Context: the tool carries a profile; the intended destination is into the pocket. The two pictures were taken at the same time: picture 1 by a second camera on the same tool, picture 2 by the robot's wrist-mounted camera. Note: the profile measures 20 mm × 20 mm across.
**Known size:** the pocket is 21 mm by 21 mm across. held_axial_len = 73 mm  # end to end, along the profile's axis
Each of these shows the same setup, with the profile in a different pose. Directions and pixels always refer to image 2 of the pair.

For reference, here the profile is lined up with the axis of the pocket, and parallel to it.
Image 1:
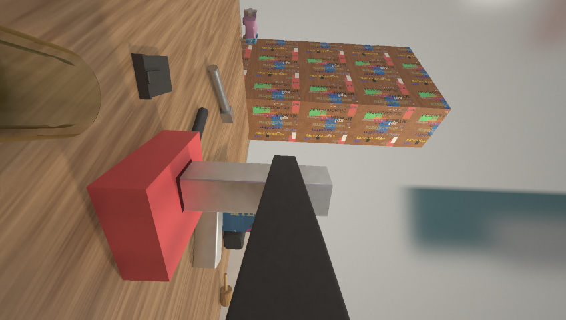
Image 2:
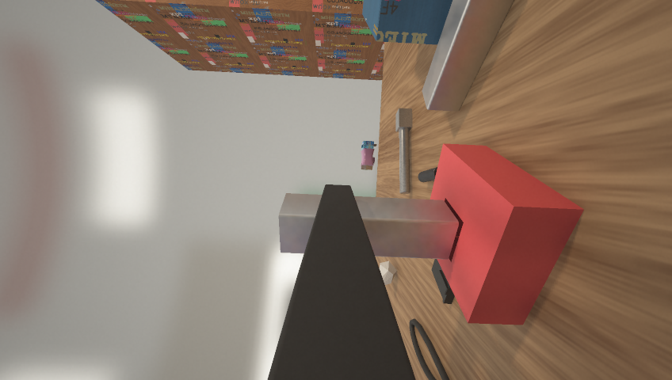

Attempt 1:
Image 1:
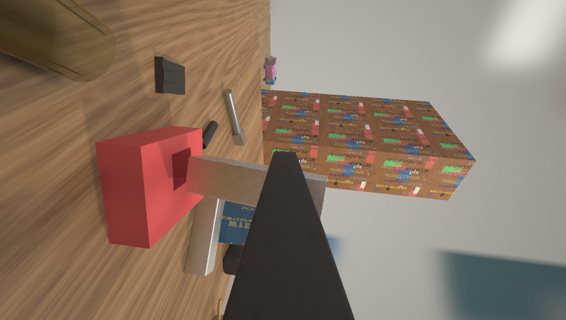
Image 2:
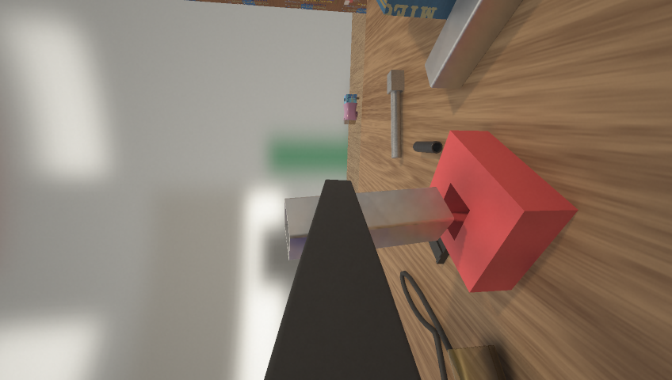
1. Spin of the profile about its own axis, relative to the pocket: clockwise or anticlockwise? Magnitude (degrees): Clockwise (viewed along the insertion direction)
clockwise, 11 degrees

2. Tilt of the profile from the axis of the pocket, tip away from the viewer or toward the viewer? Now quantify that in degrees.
away, 7 degrees

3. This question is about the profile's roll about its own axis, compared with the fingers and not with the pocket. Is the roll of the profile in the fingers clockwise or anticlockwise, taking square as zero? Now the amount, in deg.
clockwise, 23 degrees

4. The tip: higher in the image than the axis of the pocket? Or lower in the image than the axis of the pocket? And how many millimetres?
lower, 1.1 mm
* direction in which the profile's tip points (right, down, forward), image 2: [0.97, -0.07, 0.25]
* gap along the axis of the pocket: 10.3 mm

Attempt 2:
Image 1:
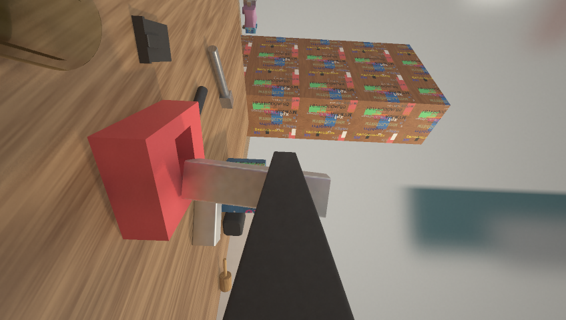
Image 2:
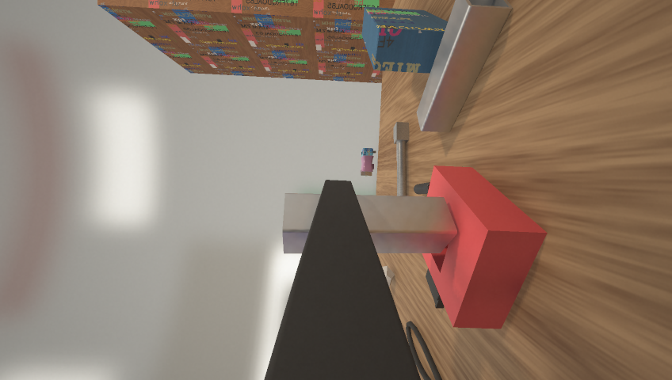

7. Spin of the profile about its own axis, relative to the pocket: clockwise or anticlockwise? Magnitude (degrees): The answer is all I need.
clockwise, 23 degrees

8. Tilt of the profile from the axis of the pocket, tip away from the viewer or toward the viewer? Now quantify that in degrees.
away, 6 degrees

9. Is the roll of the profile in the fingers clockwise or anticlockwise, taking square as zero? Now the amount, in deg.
clockwise, 23 degrees

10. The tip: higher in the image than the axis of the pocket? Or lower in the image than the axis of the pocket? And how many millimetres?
higher, 8.6 mm
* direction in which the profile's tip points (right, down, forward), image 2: [0.99, 0.03, 0.13]
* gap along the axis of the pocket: 2.9 mm

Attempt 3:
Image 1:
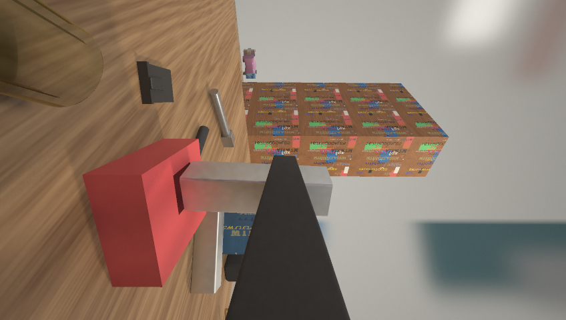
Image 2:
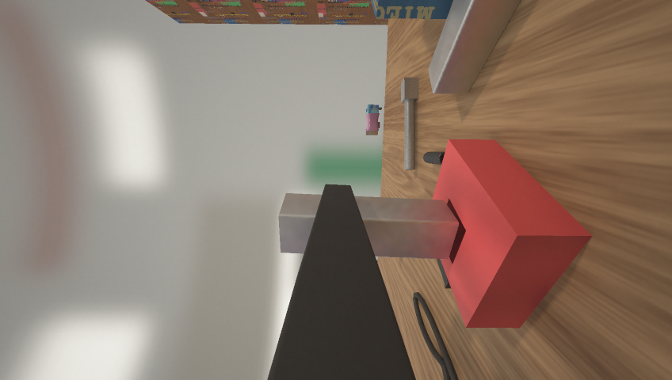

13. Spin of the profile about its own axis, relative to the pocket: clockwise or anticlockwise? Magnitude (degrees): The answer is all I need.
anticlockwise, 9 degrees

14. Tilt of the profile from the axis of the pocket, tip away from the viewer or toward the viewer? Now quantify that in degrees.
away, 2 degrees

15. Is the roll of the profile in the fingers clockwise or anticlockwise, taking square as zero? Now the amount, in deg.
clockwise, 1 degree

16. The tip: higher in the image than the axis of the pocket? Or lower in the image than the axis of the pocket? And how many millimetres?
higher, 0.9 mm
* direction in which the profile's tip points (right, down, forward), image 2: [1.00, 0.04, 0.02]
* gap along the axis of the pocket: 1.8 mm
